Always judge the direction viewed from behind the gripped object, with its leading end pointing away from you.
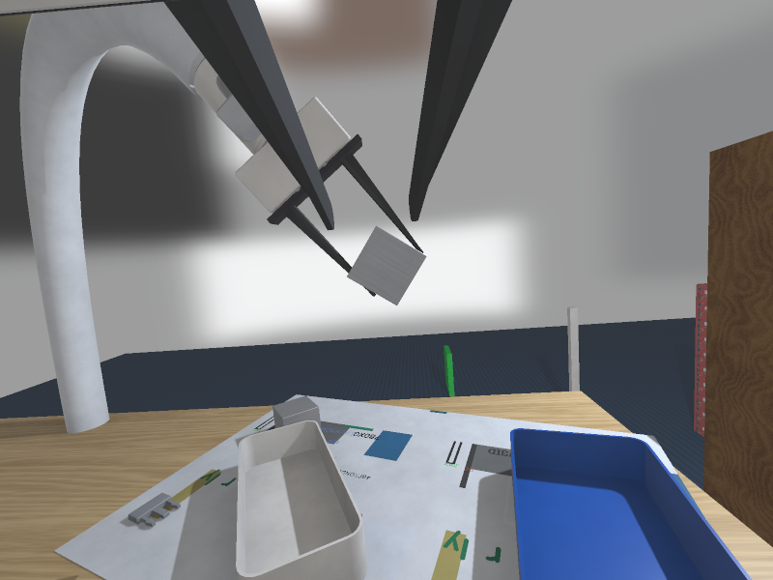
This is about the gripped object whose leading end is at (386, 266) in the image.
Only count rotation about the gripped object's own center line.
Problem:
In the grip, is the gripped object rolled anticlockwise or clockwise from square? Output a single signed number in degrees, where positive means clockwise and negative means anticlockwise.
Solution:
18
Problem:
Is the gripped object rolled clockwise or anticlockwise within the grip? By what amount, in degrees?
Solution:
clockwise, 18°
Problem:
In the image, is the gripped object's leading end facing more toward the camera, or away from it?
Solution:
toward
